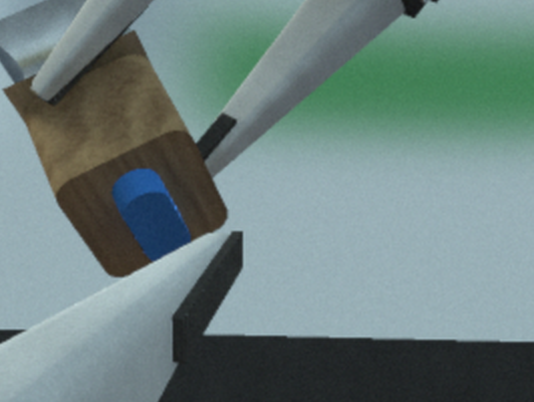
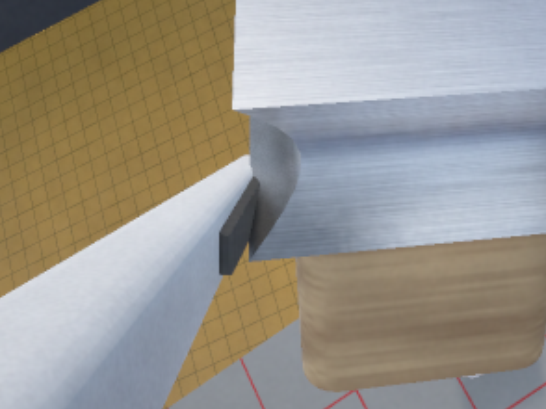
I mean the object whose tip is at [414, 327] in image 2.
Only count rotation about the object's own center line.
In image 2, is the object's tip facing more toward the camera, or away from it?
Away
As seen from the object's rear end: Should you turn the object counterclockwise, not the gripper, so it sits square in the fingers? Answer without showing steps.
No
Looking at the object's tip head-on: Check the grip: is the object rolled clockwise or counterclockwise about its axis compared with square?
Clockwise
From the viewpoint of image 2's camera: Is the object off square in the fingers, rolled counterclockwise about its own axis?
Yes
